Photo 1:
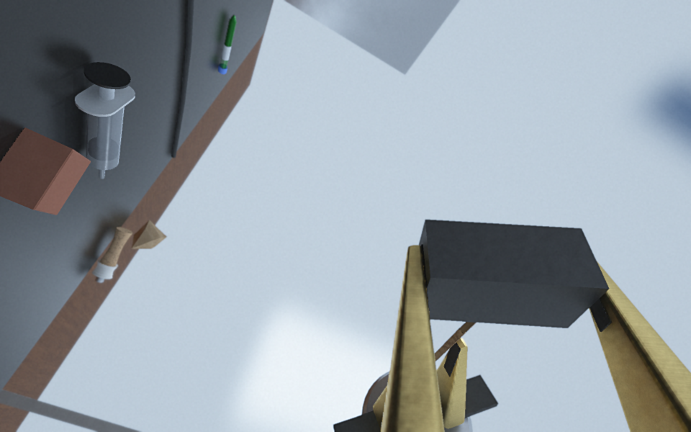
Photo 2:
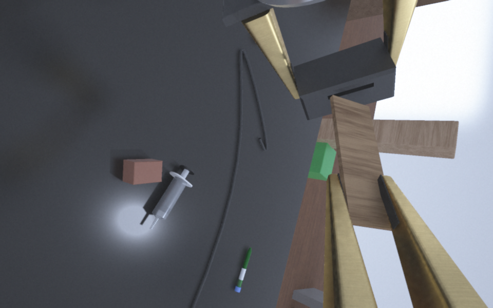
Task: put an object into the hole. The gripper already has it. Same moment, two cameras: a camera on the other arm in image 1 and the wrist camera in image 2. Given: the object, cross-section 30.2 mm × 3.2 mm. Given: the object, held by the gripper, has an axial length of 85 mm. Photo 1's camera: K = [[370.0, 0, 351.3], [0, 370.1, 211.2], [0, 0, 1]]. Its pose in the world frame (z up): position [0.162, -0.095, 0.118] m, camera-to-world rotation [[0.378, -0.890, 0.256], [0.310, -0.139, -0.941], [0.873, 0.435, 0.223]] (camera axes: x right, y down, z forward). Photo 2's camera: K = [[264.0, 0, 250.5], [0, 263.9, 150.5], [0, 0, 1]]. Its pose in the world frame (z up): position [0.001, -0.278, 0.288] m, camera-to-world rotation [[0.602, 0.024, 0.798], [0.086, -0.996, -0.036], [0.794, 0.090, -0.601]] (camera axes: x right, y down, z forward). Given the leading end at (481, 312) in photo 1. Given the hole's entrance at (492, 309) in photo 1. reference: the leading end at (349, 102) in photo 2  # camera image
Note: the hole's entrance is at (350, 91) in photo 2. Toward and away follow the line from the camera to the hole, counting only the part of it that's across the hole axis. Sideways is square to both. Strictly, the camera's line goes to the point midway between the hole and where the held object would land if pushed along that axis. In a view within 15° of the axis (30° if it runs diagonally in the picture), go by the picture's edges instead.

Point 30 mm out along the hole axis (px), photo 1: (474, 337)
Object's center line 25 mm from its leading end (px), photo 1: (462, 331)
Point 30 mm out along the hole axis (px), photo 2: (362, 124)
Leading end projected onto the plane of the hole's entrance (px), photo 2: (347, 94)
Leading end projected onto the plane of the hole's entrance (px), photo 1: (486, 304)
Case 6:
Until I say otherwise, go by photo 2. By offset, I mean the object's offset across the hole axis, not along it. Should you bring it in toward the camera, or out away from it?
In toward the camera
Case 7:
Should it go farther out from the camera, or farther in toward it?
Farther in toward the camera, 1.9 mm.
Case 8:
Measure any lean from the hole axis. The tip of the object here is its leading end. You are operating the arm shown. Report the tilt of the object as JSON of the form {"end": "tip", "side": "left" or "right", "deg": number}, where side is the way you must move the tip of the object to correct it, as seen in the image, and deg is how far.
{"end": "tip", "side": "left", "deg": 7}
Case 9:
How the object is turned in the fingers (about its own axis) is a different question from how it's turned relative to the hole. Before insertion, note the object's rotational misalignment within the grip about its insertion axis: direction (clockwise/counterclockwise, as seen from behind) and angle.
Clockwise, 22°
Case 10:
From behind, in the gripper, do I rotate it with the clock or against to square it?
against
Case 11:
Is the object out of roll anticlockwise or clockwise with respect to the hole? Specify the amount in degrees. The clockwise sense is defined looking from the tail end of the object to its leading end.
43° clockwise
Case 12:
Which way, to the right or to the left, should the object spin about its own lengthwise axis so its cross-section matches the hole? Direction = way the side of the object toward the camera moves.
Left
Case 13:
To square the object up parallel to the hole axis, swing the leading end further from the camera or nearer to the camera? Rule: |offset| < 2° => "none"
Further
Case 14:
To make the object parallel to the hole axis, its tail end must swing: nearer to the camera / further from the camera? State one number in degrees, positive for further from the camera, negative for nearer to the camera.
-3
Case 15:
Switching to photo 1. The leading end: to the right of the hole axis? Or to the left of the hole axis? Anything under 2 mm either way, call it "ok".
Left
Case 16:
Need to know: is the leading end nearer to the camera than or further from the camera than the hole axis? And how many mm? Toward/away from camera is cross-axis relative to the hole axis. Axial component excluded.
0.4 mm further
